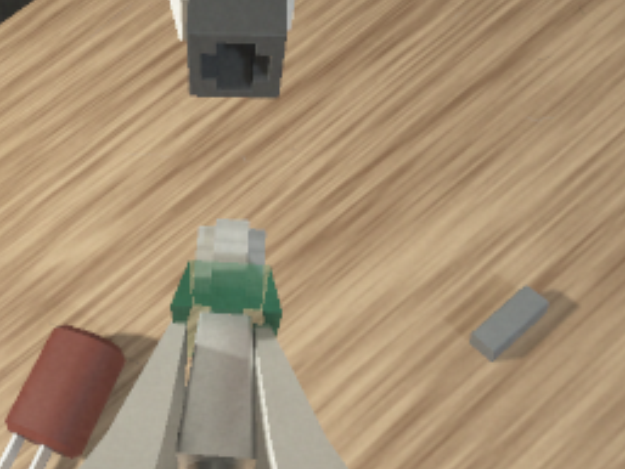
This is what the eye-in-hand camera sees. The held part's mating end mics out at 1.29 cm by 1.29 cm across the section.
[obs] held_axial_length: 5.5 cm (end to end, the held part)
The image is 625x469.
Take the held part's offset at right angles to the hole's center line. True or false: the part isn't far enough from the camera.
False

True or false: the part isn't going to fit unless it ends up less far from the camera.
True

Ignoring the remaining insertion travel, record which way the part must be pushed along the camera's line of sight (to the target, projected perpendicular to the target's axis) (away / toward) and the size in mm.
Toward, 4.3 mm

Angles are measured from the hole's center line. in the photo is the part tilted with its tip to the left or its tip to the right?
right
